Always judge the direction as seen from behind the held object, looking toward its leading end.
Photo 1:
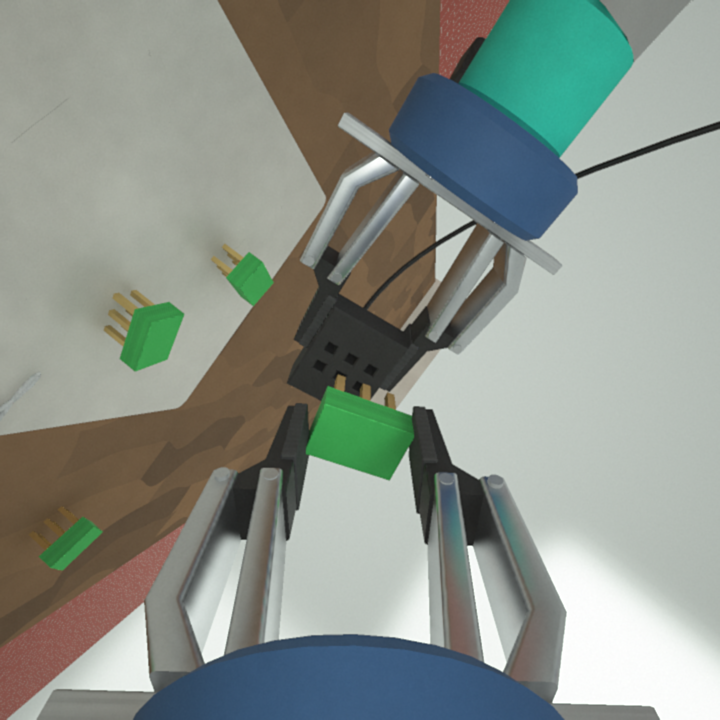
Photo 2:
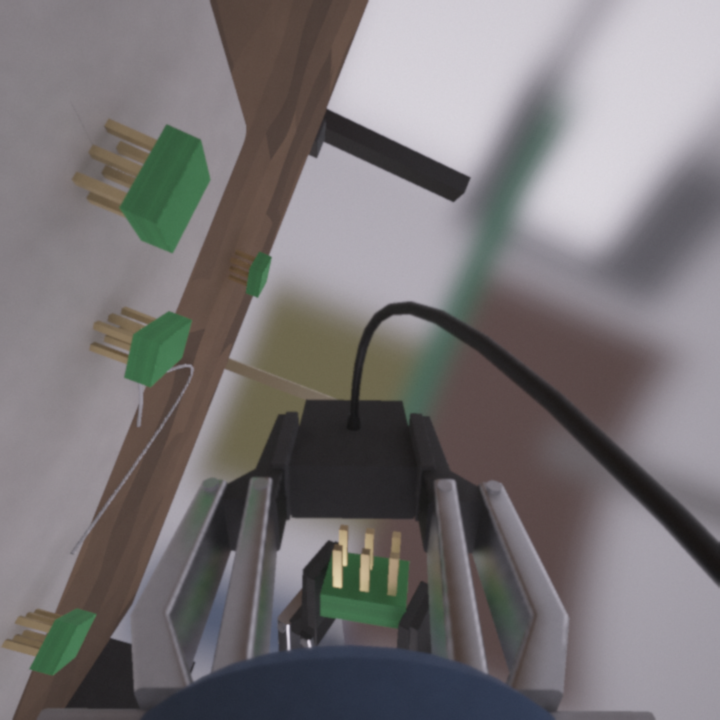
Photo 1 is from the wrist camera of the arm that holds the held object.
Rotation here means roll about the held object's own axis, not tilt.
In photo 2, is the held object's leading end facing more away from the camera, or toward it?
toward
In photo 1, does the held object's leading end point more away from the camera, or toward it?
away
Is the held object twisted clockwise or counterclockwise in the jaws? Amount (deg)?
clockwise, 20.6 deg
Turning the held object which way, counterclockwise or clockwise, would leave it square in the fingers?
counterclockwise
